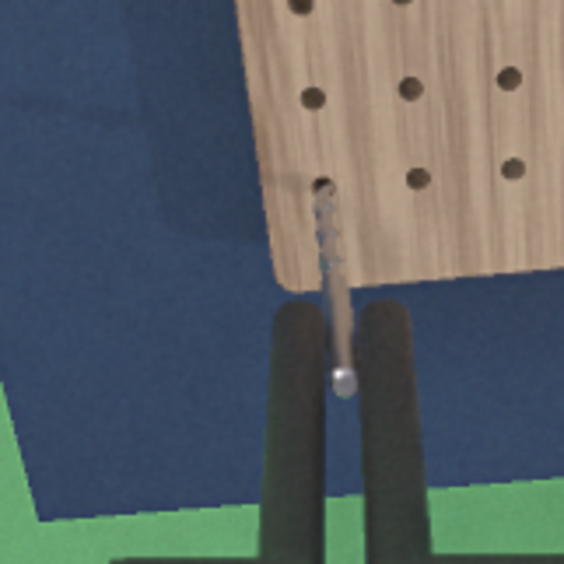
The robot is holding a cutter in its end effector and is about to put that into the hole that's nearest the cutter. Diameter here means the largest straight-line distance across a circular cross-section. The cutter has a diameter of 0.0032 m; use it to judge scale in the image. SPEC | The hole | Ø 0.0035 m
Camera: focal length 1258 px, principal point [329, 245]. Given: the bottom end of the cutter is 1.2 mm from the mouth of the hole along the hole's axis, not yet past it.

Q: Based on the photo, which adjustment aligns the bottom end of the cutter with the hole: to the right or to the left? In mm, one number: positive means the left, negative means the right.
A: 0

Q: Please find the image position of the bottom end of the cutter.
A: [323, 190]

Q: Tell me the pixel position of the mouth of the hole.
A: [323, 188]

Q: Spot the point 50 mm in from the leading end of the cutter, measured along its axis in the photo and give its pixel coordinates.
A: [345, 382]

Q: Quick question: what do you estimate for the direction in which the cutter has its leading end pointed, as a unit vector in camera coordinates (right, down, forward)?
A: [-0.05, -0.43, 0.90]

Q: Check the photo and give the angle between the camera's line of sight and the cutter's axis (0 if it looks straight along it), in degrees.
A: 23°

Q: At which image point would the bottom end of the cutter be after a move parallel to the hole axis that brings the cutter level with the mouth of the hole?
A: [323, 187]
